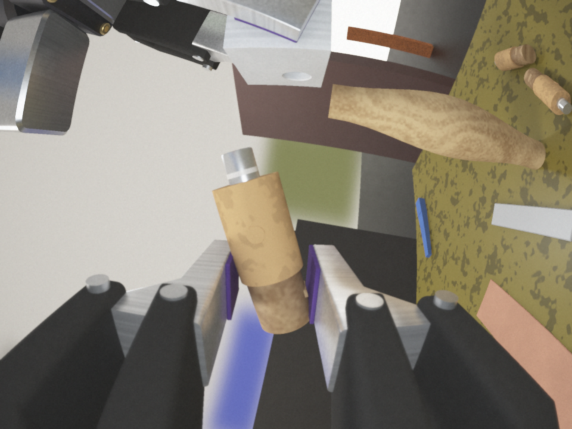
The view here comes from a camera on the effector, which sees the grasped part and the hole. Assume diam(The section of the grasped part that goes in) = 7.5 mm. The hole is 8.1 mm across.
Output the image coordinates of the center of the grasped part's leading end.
x=236, y=151
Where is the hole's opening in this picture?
x=296, y=76
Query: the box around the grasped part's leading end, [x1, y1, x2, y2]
[221, 146, 251, 155]
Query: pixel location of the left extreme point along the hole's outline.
x=283, y=75
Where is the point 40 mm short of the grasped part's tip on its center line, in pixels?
x=281, y=302
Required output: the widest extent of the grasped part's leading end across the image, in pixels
32 px
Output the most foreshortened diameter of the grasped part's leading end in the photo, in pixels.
3 px
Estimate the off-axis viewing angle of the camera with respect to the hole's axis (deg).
72°
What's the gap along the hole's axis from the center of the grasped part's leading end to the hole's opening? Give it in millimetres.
24 mm
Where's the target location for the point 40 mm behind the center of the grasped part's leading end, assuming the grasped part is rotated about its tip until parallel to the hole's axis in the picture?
x=233, y=306
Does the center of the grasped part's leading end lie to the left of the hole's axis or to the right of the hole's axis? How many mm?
left, 14 mm
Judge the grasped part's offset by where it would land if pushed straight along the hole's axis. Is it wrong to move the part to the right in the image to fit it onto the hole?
No
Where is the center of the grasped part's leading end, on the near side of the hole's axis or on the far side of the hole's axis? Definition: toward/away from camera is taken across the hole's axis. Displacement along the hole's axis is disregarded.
near side
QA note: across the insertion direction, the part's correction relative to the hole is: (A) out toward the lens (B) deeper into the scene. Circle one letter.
B
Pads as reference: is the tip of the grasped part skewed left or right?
left
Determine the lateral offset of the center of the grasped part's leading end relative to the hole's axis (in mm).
21 mm
